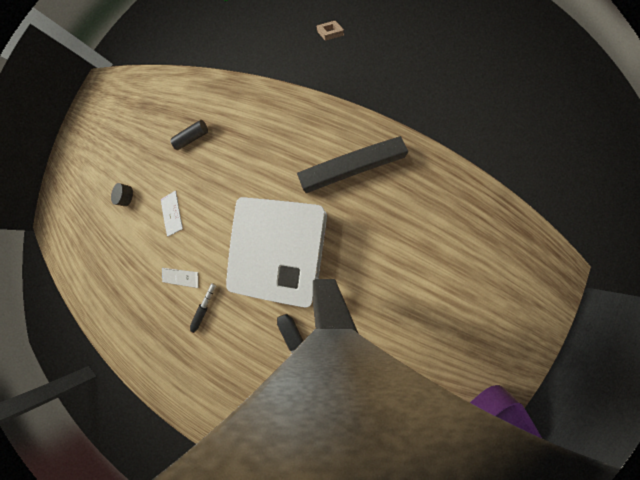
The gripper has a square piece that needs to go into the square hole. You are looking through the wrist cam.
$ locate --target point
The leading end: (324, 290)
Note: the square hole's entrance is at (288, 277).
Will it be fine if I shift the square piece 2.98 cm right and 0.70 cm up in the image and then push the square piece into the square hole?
Not yet. That move goes the wrong way. Swing the square piece's rear end 10 degrees left and 9 degrees up in the image, pivoting on its leading end. Twist it 7 degrees clockwise, as seen from its rear end. Move the square piece 2.98 cm left and 0.70 cm up in the image. Then push it straight in.

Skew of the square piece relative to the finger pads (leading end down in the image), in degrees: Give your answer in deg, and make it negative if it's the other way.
-9
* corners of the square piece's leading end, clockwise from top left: (312, 279), (336, 278), (335, 300), (312, 301)
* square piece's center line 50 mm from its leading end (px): (332, 322)
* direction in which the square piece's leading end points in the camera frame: [-0.09, -0.14, 0.99]
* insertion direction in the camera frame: [0.09, 0.02, 1.00]
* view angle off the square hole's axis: 16 degrees

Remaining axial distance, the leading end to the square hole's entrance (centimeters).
Hard to tell from this far: probably 1.00 to 3.00 cm. A closer look would help.
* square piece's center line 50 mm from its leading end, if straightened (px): (314, 308)
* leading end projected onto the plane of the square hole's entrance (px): (325, 287)
